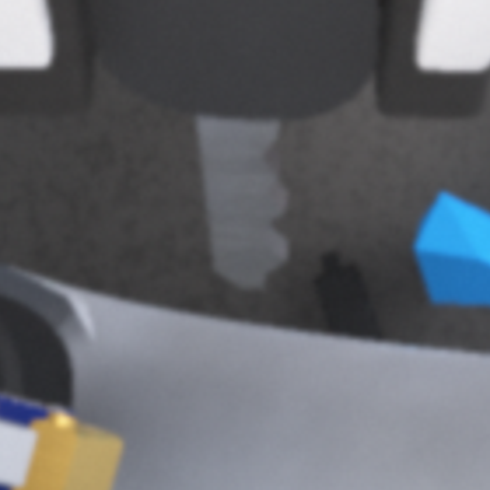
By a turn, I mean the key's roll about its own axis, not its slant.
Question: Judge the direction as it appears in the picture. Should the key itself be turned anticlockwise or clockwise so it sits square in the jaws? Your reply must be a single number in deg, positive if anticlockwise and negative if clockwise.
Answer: +7
